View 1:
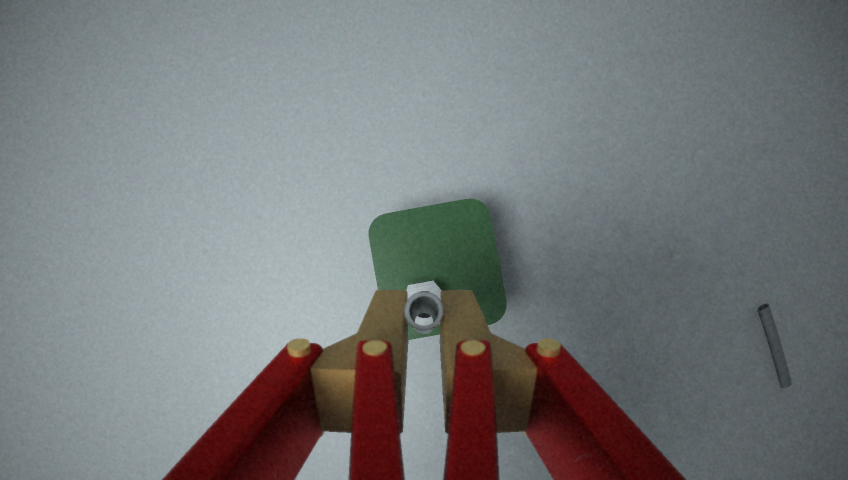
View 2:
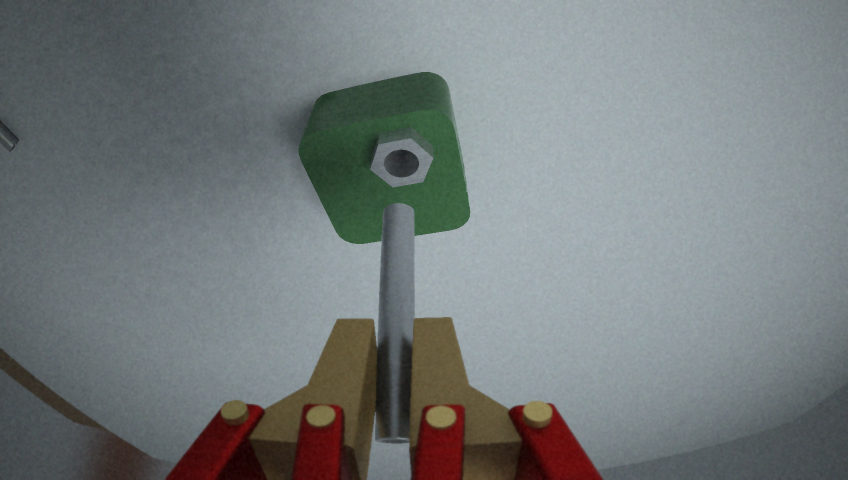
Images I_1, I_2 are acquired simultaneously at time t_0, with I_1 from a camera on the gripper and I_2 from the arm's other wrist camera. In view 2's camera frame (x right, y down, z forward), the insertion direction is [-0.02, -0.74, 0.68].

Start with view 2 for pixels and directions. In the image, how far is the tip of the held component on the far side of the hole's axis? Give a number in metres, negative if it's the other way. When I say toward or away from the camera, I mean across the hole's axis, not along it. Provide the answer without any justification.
-0.0043

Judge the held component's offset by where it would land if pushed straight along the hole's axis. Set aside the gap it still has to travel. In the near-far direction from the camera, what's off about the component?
It's too near the camera.

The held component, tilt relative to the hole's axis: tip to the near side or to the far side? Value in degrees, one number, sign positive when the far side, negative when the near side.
-8.7

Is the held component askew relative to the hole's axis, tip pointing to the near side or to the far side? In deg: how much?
Near side, 8.7 deg

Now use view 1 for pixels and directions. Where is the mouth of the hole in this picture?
x=424, y=304

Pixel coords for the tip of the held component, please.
x=423, y=322

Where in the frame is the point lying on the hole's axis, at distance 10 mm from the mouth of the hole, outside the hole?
x=424, y=306

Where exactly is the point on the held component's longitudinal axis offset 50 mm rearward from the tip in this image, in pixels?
x=423, y=313

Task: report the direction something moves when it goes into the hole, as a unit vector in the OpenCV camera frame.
[0.00, 0.08, 1.00]

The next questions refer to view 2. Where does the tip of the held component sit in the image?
x=398, y=213

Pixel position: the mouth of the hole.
x=401, y=163

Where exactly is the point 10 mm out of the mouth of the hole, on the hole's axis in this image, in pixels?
x=400, y=183

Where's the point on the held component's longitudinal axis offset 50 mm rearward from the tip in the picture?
x=395, y=395

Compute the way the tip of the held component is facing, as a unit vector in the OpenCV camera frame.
[-0.01, -0.83, 0.56]

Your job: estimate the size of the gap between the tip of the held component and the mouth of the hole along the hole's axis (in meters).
0.0277 m

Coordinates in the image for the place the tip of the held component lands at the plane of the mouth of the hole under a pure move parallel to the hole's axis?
x=401, y=153

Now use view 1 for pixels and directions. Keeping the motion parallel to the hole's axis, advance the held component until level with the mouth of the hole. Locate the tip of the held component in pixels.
x=424, y=314

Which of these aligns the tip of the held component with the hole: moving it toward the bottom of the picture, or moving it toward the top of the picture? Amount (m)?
Up, 0.0043 m

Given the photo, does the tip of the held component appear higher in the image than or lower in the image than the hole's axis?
Lower
